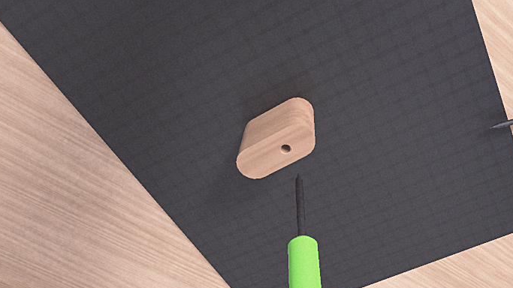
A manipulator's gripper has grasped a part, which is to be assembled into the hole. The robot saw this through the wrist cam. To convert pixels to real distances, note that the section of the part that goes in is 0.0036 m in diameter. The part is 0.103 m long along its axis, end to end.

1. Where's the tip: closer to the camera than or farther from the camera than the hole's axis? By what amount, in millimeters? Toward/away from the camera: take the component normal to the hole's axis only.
Closer, 3 mm
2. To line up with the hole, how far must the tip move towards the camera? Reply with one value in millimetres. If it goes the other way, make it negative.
-3
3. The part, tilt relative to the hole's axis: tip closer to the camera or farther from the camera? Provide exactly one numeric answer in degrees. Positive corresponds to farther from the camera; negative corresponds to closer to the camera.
-12
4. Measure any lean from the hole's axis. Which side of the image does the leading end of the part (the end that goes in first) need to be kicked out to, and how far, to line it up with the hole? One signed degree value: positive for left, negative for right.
-3°
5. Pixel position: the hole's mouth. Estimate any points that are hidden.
[285, 149]
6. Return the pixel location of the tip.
[298, 173]
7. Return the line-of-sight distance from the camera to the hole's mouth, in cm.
22.2 cm
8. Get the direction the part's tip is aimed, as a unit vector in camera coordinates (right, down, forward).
[-0.07, -0.65, 0.76]
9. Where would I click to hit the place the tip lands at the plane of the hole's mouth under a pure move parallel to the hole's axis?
[299, 145]
